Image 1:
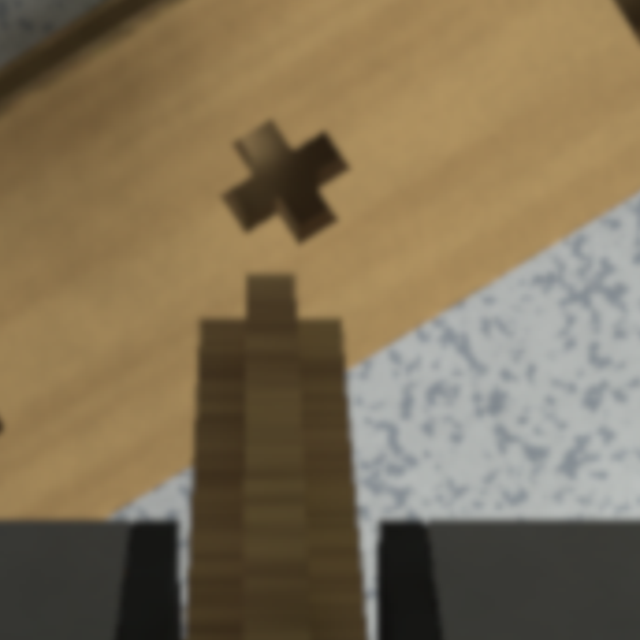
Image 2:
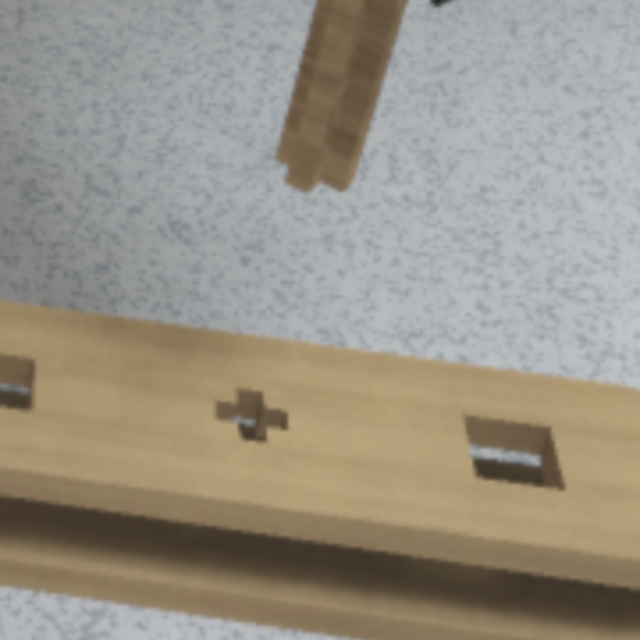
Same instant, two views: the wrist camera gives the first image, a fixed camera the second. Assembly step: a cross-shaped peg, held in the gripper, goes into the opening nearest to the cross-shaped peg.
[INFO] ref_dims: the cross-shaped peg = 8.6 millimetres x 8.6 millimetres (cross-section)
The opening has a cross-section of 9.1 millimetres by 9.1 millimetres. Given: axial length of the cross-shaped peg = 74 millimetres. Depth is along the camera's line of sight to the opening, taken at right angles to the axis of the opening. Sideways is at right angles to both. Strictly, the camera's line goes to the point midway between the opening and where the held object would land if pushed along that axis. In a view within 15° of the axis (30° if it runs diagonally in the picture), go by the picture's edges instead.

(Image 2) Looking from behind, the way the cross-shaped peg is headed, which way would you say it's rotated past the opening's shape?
Clockwise.
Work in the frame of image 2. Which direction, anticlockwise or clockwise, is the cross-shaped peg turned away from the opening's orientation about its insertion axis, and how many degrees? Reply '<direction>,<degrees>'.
clockwise,33
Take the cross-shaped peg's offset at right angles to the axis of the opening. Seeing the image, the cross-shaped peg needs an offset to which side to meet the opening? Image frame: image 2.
The right
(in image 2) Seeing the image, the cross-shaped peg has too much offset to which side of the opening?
The left
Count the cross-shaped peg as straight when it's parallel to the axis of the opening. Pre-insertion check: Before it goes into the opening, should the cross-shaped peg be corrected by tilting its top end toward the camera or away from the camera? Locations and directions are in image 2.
Its top end should be tilted 2° away from the camera.
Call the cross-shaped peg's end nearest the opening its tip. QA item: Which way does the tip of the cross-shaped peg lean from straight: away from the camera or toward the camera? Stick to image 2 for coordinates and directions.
The tip leans 2° away from the camera.
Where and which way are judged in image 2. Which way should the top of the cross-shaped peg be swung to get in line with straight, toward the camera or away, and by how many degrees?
Away from the camera, 2°
